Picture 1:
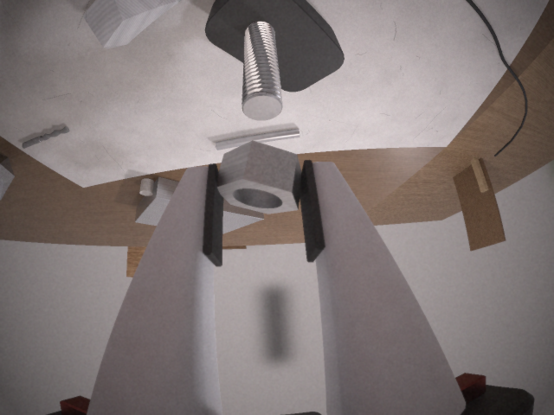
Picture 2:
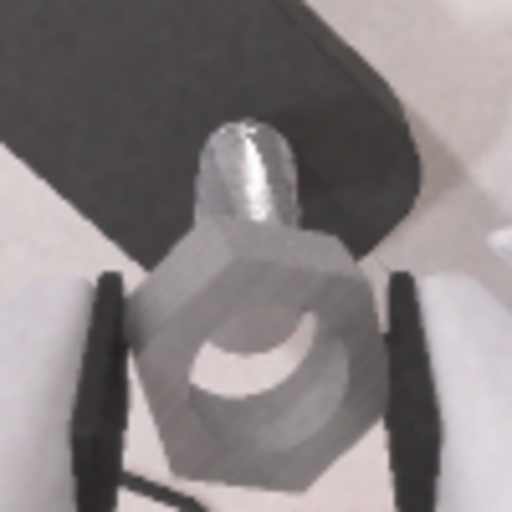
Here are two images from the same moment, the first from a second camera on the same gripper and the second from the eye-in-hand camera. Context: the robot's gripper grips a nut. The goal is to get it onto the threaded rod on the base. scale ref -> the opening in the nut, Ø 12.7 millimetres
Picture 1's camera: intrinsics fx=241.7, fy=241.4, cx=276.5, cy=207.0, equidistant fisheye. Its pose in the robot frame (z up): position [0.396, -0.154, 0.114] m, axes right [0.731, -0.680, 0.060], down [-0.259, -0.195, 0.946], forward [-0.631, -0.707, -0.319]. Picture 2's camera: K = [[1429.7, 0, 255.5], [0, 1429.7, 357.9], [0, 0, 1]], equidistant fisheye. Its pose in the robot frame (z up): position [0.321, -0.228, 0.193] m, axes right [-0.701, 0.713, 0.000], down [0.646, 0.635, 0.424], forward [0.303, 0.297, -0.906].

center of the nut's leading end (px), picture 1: (264, 164)
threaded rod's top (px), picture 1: (262, 108)
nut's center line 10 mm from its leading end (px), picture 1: (257, 198)
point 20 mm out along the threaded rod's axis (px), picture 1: (264, 170)
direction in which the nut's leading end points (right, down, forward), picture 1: [0.16, -0.93, 0.33]
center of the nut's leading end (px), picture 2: (242, 328)
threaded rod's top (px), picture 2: (245, 301)
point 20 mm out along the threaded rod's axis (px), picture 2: (243, 395)
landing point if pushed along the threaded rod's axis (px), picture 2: (244, 260)
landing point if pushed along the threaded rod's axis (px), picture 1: (262, 118)

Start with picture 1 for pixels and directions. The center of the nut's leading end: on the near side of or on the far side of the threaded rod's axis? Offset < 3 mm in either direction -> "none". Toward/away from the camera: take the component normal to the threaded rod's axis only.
far side

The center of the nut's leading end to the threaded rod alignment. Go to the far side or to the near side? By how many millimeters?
4.3 mm to the near side

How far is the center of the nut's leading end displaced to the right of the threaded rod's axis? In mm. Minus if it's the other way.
0.0

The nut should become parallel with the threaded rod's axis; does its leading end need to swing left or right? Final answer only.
left

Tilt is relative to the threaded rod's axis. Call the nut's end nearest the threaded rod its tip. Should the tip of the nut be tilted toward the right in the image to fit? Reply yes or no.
no
